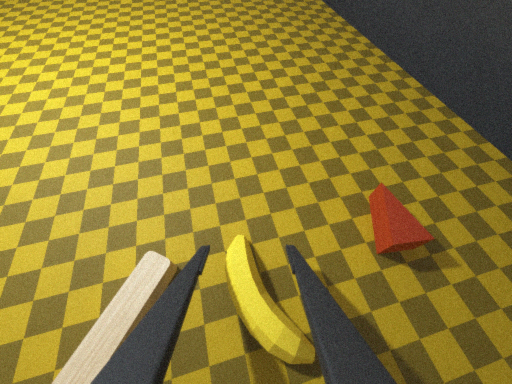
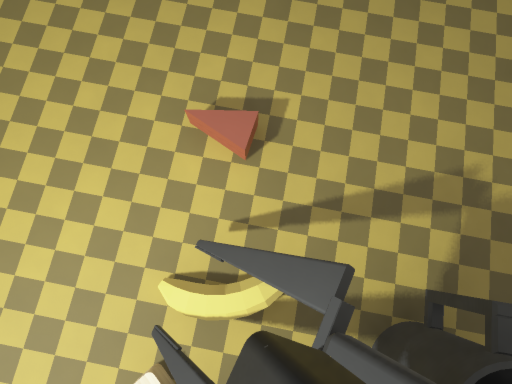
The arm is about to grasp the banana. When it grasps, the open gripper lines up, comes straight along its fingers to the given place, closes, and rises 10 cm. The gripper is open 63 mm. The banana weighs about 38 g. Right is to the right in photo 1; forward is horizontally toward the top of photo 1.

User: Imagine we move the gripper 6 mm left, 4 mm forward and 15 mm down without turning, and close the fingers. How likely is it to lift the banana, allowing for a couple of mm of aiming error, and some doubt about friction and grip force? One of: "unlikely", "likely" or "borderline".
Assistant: borderline

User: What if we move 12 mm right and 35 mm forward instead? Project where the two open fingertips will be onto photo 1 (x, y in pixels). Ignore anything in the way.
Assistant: [227, 209] and [295, 209]

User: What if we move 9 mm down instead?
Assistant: [211, 250] and [284, 249]

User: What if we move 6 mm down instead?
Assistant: [211, 249] and [284, 248]
